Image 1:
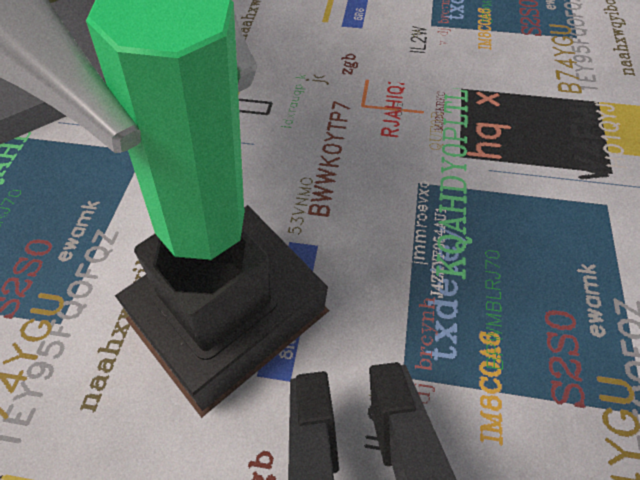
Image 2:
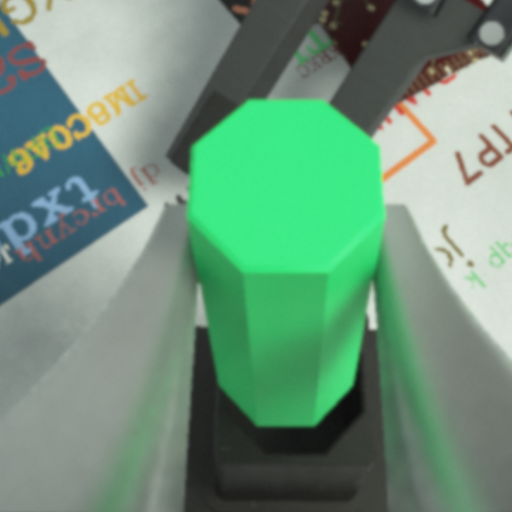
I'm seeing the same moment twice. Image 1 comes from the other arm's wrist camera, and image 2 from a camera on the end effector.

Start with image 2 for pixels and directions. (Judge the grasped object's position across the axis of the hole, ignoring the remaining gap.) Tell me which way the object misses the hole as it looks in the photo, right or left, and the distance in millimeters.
Left, 2.0 millimeters

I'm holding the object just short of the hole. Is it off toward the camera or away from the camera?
It's off toward the camera.

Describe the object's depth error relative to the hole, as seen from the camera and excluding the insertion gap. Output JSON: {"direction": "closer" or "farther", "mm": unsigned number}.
{"direction": "closer", "mm": 0.7}

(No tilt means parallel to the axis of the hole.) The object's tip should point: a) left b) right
a

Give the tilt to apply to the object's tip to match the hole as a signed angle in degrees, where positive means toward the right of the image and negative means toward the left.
-3.1°
